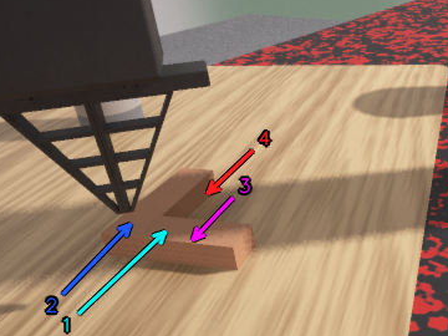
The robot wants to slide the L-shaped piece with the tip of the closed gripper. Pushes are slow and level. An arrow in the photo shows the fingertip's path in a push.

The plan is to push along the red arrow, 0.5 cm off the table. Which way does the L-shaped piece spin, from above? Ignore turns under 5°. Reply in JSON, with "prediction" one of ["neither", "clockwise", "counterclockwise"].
{"prediction": "neither"}
